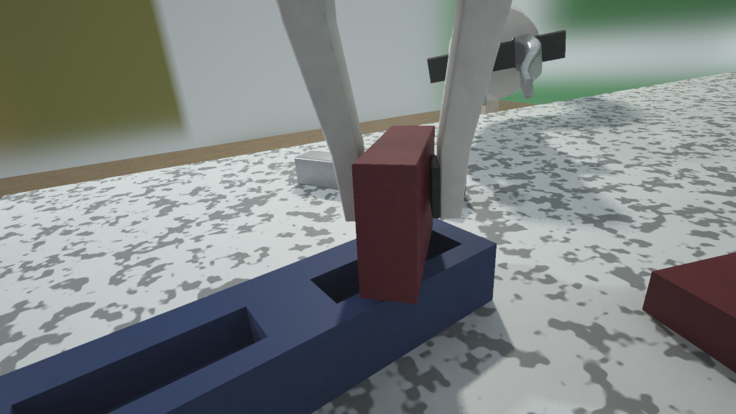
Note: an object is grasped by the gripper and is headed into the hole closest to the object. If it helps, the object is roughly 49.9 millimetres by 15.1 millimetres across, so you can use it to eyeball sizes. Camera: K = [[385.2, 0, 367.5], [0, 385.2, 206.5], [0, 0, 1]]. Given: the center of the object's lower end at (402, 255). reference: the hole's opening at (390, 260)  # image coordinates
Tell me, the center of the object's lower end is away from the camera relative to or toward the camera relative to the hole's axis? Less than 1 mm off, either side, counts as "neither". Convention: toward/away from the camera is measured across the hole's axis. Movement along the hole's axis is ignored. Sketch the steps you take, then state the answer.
Leading end at (402, 255), hole at (390, 260)
Gap along the axis ≈ 1.9 mm
Pushed straight in, it lands at (402, 261)
Its miss has a component of 0.8 px toward the camera
Scale that way ≈ 1.6 px/mm
Offset = 0.8 / 1.6 = 0.5 mm
Final answer: neither

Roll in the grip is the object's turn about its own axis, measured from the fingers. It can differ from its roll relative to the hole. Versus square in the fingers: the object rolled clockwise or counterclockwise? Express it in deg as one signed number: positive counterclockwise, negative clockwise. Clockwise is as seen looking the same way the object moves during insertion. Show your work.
Across its leading end, its midline runs from (379, 254) to (426, 257)
Square in the fingers, that would run from (379, 255) to (426, 255)
So it's rolled about 8° clockwise
Final answer: -8

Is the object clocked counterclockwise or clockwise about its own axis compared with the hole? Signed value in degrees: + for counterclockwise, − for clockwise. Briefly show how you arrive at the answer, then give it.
Across its leading end, its midline runs from (379, 254) to (426, 257)
Matched to the hole, that would run from (387, 247) to (418, 265)
So it's rolled about 40° counterclockwise
Final answer: 40

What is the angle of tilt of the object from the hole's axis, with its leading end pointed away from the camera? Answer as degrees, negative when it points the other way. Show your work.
If it were straight, the object would be seen about 60° from end-on
It's seen about 61° from end-on
Its back end leans 61 - 60 = 1° away from the camera, so its leading end points toward the camera
Final answer: -1

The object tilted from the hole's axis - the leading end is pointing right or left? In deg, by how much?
Left, 1 degree

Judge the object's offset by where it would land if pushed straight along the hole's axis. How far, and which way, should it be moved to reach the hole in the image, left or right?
4.0 mm left

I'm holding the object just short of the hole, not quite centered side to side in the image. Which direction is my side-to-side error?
Rightward.

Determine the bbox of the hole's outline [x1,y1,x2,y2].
[309, 228, 462, 303]

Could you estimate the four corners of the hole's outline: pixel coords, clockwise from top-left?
(309, 279), (429, 228), (462, 243), (336, 303)

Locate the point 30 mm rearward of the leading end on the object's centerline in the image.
(401, 165)

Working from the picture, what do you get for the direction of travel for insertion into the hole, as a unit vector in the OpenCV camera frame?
[0.06, 0.92, 0.39]

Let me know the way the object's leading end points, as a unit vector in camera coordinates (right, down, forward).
[0.04, 0.93, 0.37]

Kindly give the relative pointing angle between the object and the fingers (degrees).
2 degrees

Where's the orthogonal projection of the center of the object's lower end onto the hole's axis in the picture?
(390, 255)
